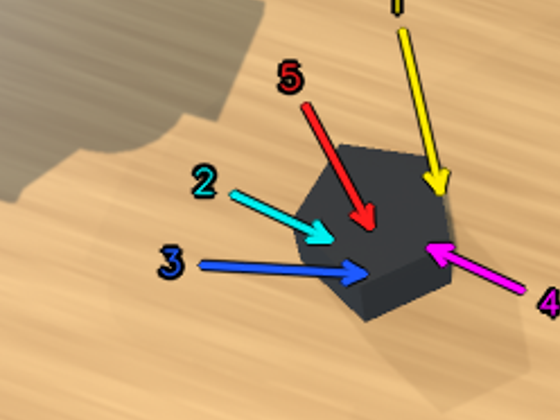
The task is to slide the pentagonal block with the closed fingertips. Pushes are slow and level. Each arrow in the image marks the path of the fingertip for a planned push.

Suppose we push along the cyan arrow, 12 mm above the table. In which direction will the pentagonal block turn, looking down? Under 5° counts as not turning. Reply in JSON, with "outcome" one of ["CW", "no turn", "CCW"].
{"outcome": "CCW"}
